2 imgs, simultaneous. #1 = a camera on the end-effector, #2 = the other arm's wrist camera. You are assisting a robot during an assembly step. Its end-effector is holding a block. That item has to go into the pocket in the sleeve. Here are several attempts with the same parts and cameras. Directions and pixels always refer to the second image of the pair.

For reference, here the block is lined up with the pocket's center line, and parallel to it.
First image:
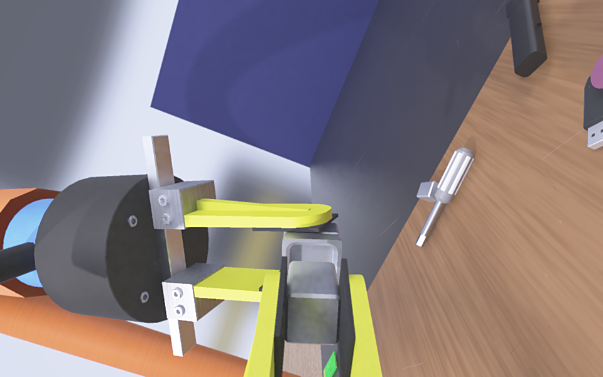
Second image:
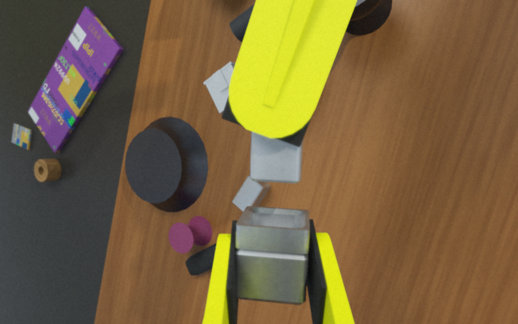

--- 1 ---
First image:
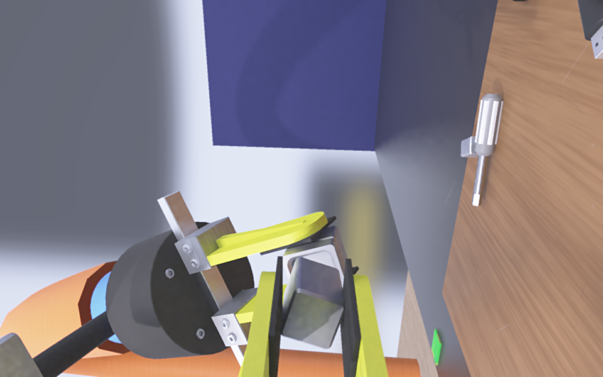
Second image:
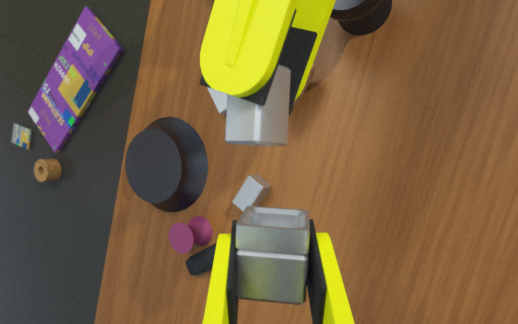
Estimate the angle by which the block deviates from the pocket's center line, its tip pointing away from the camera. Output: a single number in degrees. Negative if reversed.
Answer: -8
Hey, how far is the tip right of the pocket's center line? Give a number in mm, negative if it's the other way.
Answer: -7
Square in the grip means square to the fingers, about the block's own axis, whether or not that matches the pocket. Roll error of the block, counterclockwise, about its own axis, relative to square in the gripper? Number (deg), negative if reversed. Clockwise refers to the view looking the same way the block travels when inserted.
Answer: -16
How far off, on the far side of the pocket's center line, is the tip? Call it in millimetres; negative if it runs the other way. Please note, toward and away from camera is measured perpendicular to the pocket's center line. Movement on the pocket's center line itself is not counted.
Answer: 5
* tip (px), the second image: (255, 144)
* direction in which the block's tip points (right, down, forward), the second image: [-0.05, 1.00, 0.01]

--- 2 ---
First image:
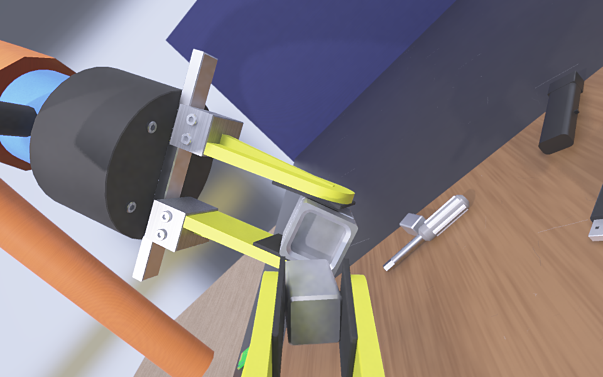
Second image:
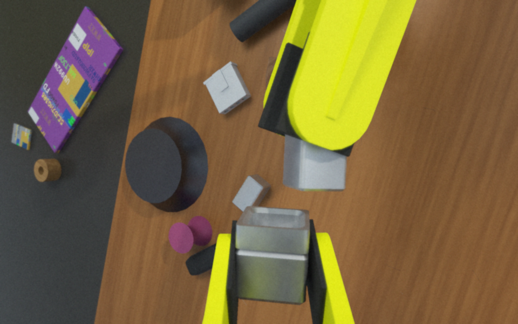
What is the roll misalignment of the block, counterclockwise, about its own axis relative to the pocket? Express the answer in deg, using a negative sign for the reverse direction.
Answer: 25
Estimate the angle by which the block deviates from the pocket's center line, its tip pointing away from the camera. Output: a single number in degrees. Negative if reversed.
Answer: -7
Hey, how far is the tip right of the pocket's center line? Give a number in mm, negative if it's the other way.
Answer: 11
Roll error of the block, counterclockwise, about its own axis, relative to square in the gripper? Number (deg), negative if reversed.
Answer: 2
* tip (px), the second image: (312, 188)
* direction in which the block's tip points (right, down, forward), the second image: [-0.05, 1.00, 0.03]

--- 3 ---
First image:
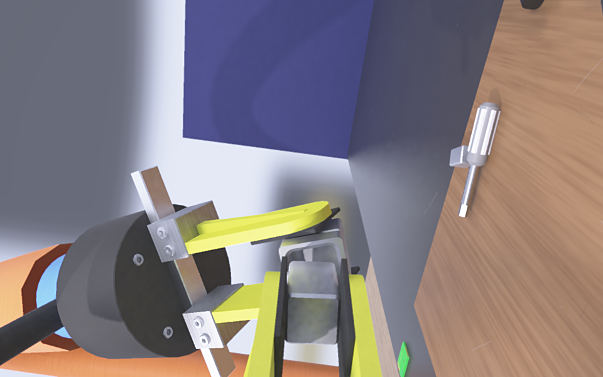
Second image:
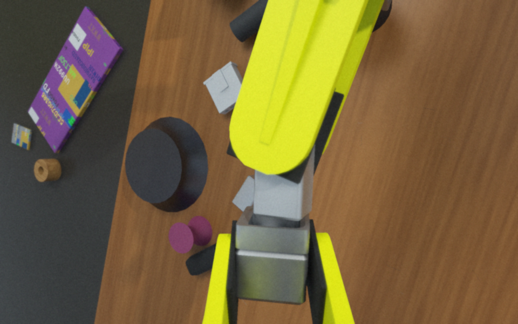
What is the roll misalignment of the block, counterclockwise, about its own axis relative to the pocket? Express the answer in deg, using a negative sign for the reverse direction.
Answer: -14
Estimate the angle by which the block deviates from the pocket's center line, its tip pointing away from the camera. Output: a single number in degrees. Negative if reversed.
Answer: -4
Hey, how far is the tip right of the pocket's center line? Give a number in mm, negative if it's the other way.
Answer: 2
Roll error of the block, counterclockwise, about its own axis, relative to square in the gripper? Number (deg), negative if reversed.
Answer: 0
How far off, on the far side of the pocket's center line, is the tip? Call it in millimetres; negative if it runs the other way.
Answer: -2
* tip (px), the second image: (283, 213)
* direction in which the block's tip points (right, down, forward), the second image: [-0.04, 1.00, 0.07]

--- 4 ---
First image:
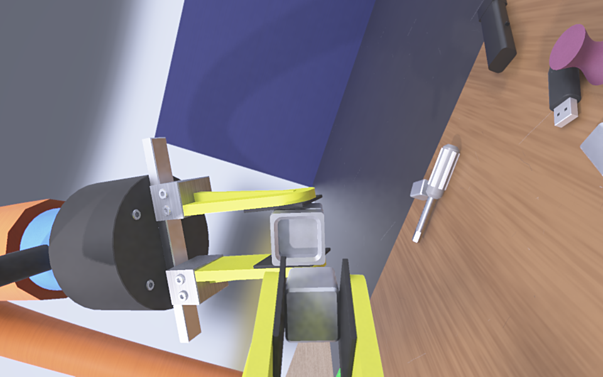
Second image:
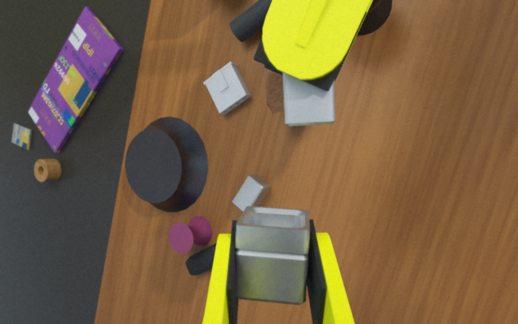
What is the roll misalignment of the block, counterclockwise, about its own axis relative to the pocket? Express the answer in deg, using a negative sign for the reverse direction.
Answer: 0
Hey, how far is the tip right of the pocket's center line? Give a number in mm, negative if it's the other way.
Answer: 10
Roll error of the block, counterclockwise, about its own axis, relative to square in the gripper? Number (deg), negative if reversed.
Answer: 4
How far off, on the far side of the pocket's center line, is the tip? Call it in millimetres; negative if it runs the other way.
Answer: 5
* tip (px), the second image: (309, 124)
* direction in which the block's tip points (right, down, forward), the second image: [0.06, 0.99, 0.14]
